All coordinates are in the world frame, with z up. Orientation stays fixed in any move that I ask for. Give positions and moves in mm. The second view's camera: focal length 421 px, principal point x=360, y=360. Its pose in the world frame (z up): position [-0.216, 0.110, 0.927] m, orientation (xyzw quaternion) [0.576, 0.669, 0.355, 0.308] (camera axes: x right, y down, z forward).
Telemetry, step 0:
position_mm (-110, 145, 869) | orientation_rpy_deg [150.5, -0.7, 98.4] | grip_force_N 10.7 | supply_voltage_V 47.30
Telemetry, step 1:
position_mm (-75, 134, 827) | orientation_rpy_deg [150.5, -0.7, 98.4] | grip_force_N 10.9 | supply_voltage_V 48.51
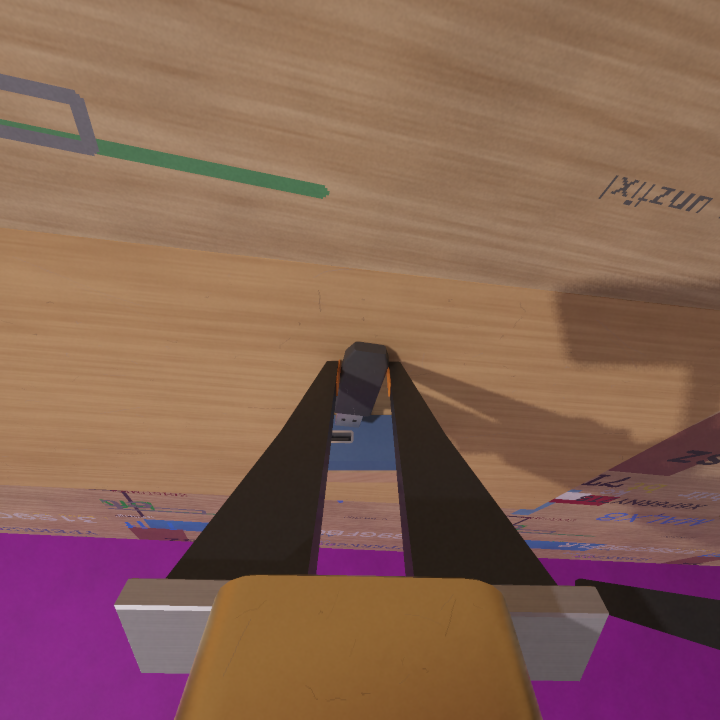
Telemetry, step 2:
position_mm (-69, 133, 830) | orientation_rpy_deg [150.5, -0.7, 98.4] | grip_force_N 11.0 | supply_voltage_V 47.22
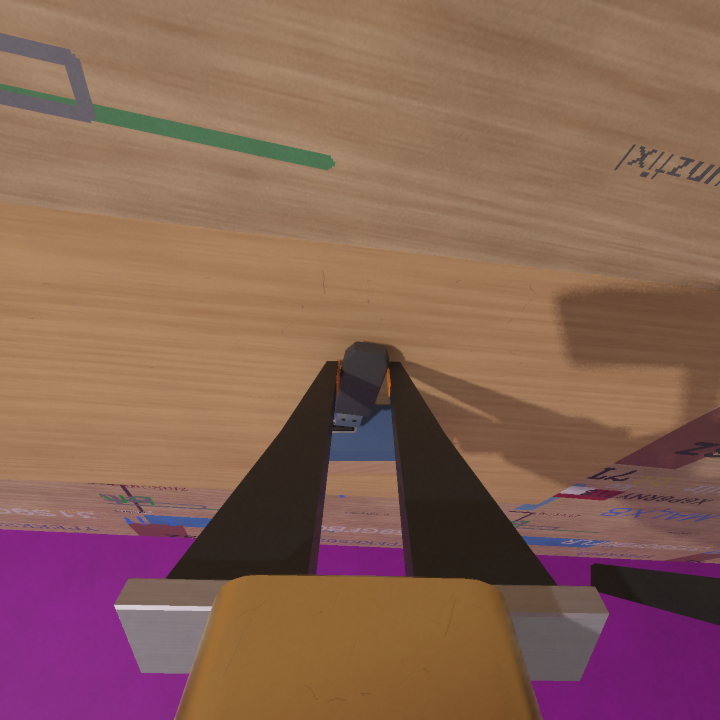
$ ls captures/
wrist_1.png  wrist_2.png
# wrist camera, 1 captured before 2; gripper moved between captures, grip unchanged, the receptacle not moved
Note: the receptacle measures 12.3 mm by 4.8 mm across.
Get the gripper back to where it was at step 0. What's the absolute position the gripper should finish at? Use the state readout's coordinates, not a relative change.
(-110, 145, 869)
